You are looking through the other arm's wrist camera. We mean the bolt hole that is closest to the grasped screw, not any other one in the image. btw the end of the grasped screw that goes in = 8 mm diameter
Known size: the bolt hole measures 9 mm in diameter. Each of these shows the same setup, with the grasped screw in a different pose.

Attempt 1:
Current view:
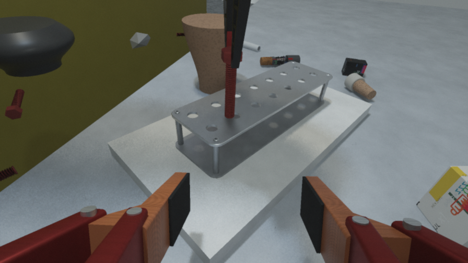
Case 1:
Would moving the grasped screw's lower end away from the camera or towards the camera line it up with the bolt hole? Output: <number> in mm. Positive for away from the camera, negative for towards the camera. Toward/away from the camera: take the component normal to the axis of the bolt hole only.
+1
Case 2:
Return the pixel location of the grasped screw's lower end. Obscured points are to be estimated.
(229, 115)
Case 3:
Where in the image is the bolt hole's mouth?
(235, 115)

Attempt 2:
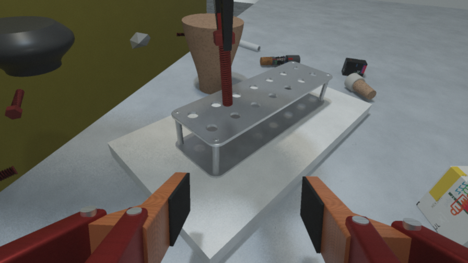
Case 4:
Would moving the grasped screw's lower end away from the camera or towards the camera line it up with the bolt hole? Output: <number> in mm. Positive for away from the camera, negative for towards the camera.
+1
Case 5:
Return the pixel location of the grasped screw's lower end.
(227, 104)
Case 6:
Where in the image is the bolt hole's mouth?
(235, 115)

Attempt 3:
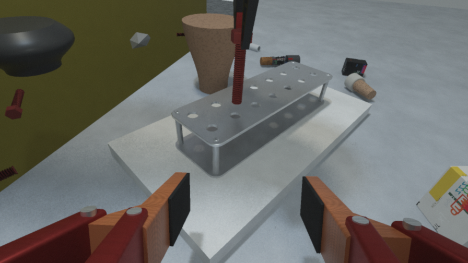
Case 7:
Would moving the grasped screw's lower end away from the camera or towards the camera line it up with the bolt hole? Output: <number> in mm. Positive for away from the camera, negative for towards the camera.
-2
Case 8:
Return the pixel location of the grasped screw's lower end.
(236, 102)
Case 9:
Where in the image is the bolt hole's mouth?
(235, 115)

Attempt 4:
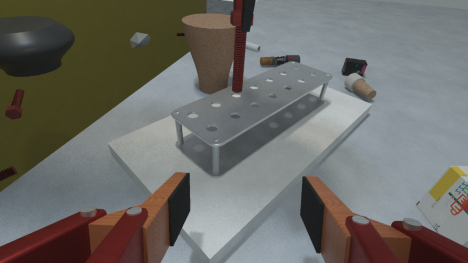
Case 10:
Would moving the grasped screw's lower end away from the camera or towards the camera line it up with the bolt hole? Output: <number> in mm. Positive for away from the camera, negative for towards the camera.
0
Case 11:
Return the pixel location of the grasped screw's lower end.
(237, 90)
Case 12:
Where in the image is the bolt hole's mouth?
(235, 115)
